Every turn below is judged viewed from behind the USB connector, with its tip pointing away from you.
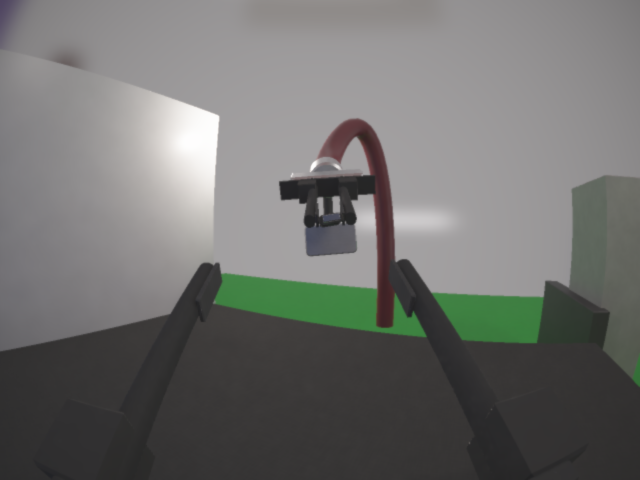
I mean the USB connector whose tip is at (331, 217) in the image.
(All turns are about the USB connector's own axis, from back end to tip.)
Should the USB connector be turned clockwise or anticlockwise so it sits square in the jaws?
Anticlockwise
